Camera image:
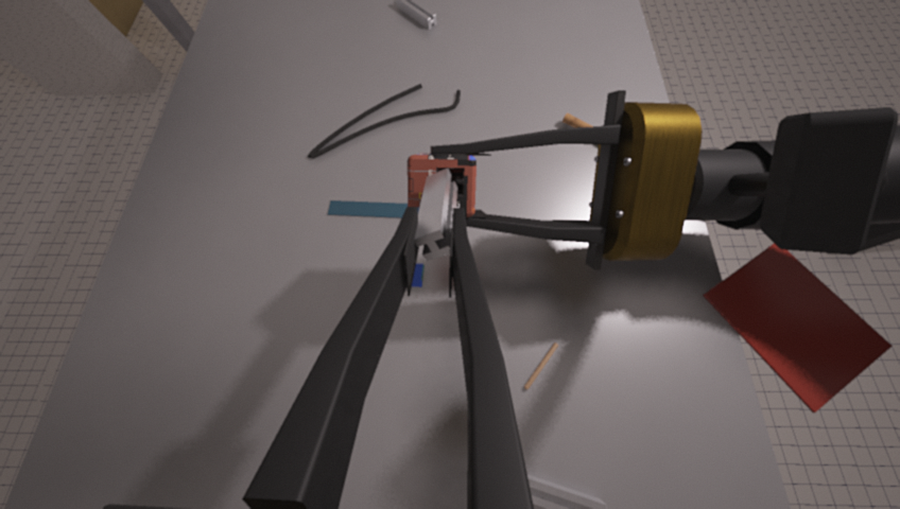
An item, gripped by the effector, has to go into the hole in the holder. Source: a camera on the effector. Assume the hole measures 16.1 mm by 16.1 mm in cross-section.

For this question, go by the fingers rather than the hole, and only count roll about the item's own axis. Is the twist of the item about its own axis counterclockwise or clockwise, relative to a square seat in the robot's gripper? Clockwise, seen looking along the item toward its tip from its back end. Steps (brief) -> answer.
Across its tip, its midline runs from [431, 185] to [452, 177]
Square in the fingers, that would run from [430, 181] to [453, 182]
So it's rolled about 25° counterclockwise
=> Counterclockwise
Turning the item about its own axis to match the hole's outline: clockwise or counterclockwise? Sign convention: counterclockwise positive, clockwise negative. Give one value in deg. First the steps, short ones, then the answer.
Across its tip, its midline runs from [431, 185] to [452, 177]
Matched to the hole, that would run from [430, 181] to [453, 182]
So it's rolled about 25° counterclockwise
=> -25
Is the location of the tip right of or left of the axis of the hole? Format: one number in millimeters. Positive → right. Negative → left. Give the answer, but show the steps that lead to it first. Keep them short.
Tip at [442, 181], hole at [450, 181]
Gap along the axis ≈ 3.2 mm
Pushed straight in, it lands at [442, 181]
Its miss has a component of 7.8 px left
Scale that way ≈ 1.6 px/mm
Offset = 7.8 / 1.6 = 4.9 mm
=> -4.9
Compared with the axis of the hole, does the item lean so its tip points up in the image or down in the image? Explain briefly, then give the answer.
Tip at [442, 181]
50 mm back along its center line: [435, 227]
If it were straight, that would be at [435, 193]
The difference has a component of 35.1 px down in the image
At about 2.02 px/mm, that's 35.1 / 2.02 = 17.4 mm
Its back end leans asin(17.4 / 50) = 20° that way, so its tip points up in the image
=> Up
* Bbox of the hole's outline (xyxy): [437, 168, 463, 194]
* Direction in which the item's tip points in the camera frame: [0.05, -0.59, 0.81]
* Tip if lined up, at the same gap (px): [450, 182]
